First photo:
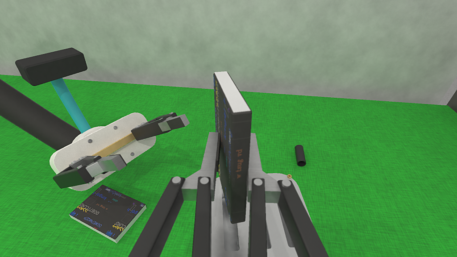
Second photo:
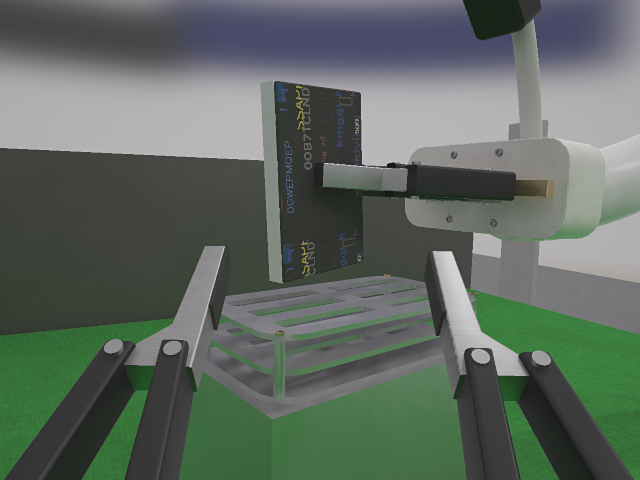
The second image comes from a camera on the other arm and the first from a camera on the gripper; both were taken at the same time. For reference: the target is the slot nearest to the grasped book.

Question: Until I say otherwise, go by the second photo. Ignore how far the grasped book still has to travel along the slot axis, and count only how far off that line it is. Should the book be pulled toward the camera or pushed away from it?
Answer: pushed
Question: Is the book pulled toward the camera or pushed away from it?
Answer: pulled
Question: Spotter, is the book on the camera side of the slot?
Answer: Yes
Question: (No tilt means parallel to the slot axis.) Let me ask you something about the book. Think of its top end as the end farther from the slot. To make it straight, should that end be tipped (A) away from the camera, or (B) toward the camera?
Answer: A
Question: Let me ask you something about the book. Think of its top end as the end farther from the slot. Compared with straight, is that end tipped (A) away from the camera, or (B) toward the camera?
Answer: B
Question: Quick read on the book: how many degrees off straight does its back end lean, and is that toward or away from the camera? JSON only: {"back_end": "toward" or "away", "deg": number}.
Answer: {"back_end": "toward", "deg": 3}
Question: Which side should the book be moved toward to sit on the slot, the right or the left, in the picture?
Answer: right
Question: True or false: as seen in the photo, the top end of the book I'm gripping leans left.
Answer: True
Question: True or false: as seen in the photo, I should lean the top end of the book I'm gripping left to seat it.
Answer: False
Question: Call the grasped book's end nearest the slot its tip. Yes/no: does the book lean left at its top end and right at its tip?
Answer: yes
